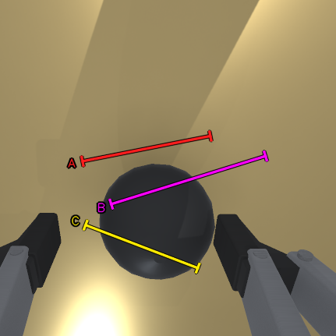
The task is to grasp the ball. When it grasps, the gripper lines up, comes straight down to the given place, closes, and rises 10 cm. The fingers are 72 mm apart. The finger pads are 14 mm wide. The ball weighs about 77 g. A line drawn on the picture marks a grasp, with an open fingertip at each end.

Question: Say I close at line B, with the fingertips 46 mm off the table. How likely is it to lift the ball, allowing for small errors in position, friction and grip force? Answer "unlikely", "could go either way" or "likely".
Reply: unlikely
